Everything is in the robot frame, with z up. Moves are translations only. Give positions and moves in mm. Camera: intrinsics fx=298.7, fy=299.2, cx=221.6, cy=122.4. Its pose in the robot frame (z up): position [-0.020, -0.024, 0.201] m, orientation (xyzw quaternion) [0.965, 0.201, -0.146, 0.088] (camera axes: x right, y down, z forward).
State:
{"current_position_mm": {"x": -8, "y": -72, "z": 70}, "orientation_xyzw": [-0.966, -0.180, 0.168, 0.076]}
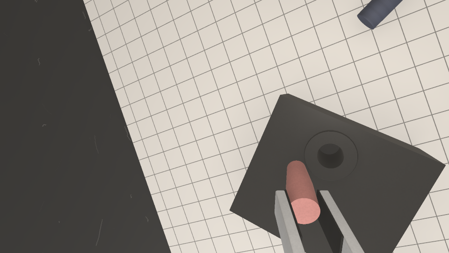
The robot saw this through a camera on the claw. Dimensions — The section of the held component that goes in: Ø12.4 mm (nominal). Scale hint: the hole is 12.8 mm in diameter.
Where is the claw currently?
{"x": -8, "y": -72, "z": 70}
